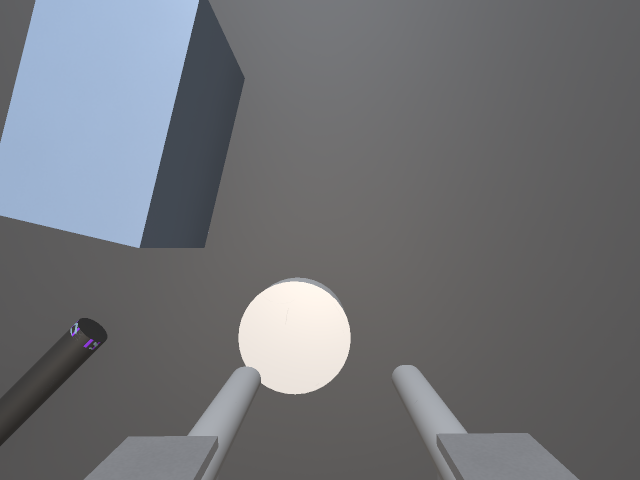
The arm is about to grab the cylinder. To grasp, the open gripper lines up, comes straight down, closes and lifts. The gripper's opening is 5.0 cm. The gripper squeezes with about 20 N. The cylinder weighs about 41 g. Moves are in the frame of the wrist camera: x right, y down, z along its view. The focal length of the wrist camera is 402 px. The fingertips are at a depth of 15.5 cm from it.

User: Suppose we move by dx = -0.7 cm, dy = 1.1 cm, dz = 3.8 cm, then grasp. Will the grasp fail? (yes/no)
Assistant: yes

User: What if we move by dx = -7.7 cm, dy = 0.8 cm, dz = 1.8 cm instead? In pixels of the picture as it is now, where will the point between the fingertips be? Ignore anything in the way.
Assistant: (145, 383)

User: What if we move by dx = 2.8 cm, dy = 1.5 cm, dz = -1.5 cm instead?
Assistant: (406, 438)

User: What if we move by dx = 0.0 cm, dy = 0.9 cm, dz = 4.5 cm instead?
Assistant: (324, 366)

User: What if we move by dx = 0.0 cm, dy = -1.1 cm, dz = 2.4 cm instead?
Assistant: (325, 335)
